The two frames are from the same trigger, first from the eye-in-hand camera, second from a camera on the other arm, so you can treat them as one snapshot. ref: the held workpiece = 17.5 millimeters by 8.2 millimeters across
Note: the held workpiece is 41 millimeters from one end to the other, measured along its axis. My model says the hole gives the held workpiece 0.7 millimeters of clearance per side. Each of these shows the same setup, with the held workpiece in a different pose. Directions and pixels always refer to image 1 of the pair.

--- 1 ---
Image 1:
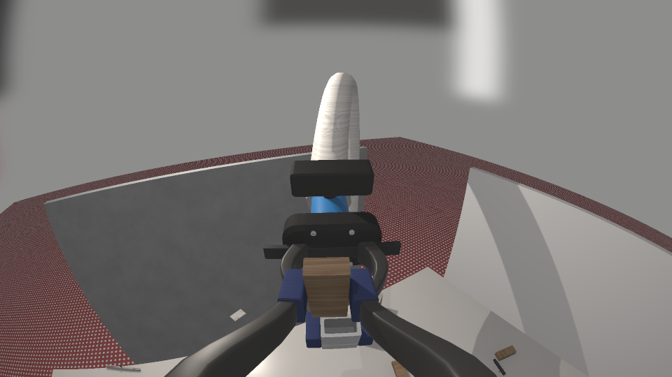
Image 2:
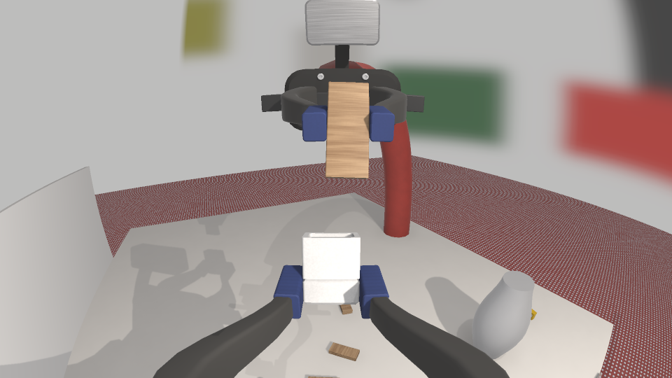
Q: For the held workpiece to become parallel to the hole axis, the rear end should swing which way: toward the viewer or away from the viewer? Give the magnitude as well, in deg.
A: 0°

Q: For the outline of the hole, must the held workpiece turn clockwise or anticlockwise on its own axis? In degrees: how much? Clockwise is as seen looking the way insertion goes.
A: anticlockwise, 1°
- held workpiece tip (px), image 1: (329, 310)
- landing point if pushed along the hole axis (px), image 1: (329, 325)
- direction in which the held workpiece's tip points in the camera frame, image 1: [0.02, 0.78, 0.63]

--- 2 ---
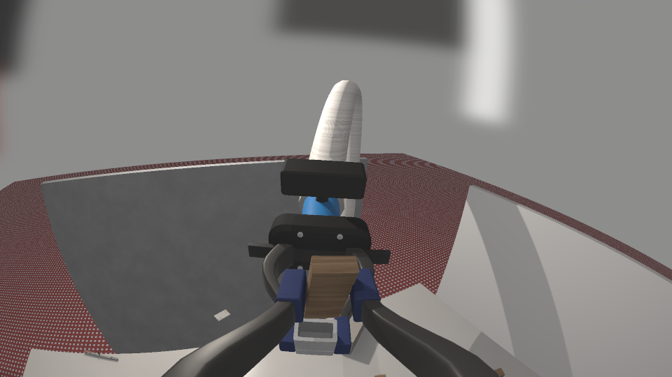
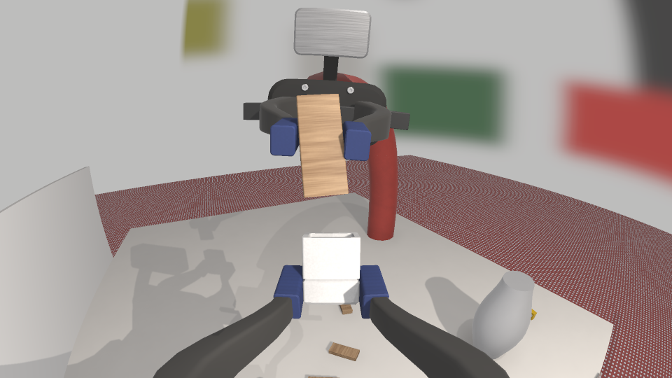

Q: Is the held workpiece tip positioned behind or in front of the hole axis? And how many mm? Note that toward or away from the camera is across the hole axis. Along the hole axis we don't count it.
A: behind, 4.1 mm

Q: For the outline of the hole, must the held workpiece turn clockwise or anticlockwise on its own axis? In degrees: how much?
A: clockwise, 7°
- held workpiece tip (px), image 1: (321, 311)
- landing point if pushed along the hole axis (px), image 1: (320, 323)
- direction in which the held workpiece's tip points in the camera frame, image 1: [-0.16, 0.79, 0.59]
